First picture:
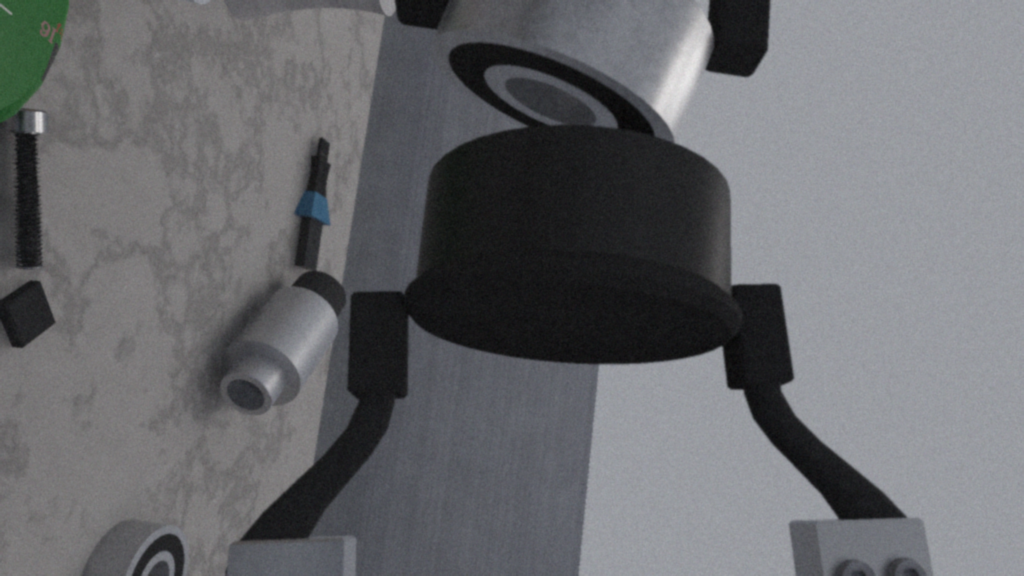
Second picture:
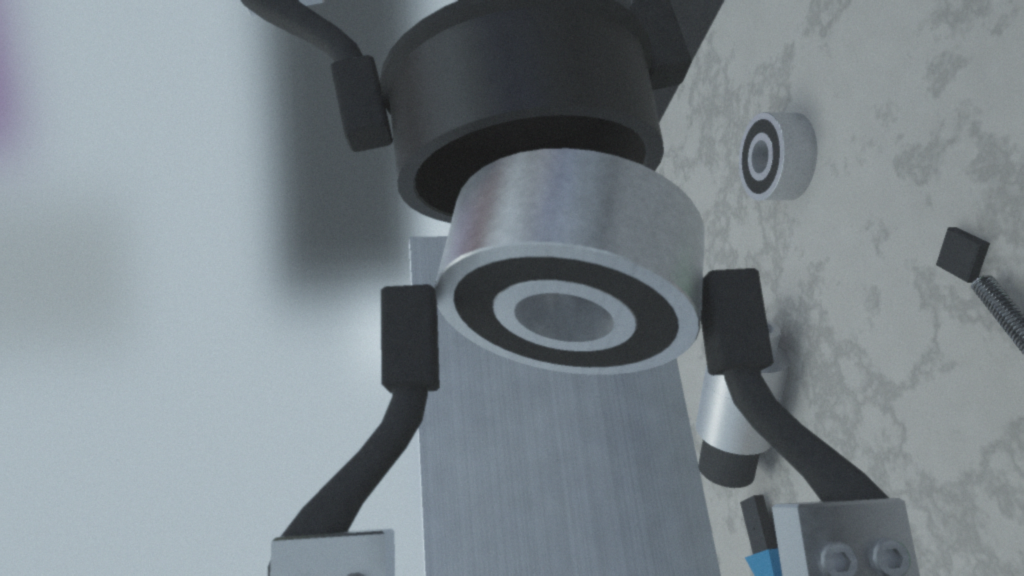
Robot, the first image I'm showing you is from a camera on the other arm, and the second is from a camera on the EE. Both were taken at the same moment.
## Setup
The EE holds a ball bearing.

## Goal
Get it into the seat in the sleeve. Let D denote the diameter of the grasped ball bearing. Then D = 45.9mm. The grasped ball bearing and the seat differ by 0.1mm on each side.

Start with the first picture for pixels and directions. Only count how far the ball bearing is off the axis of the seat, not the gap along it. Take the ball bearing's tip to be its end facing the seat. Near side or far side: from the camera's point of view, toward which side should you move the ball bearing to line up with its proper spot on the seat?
Far side

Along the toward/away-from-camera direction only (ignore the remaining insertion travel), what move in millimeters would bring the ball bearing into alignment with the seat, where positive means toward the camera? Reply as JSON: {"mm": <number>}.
{"mm": -7.1}

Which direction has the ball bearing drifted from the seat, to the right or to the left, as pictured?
It has drifted to the left.

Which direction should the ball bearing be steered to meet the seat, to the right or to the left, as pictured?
It should be steered to the right.

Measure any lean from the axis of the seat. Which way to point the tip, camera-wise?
Toward the camera.

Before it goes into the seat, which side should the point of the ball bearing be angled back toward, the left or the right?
It should be angled back toward the right.

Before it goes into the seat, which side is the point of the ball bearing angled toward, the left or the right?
It's angled toward the left.
